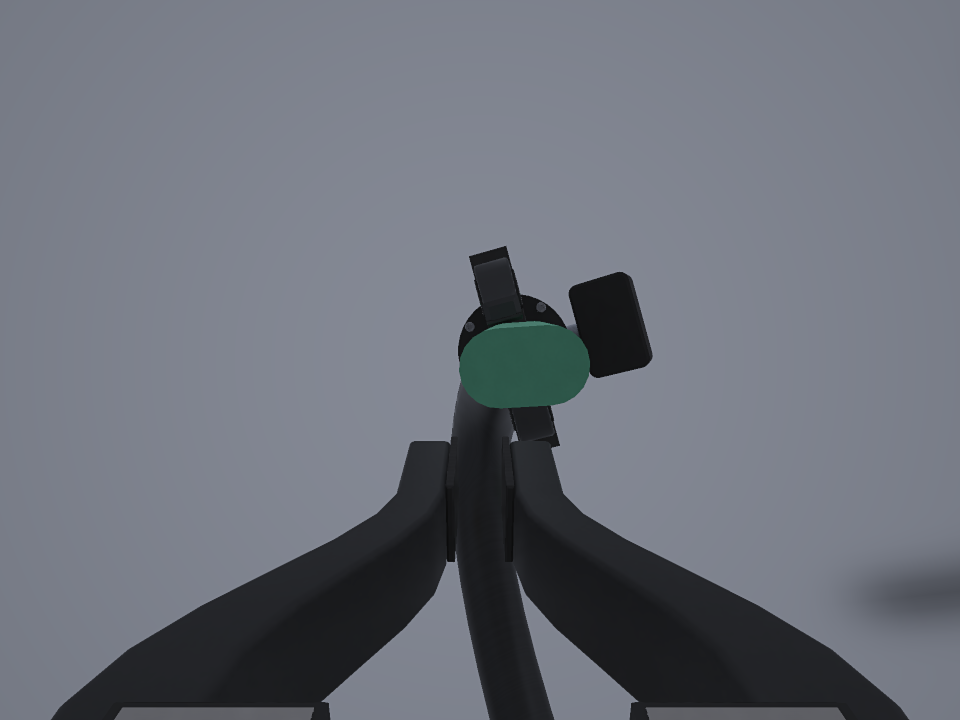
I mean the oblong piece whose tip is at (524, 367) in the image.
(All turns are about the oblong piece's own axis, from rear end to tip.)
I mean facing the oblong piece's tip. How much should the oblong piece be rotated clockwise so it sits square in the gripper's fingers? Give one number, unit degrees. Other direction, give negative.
-11

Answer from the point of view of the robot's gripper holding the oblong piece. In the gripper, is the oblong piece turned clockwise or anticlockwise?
anticlockwise
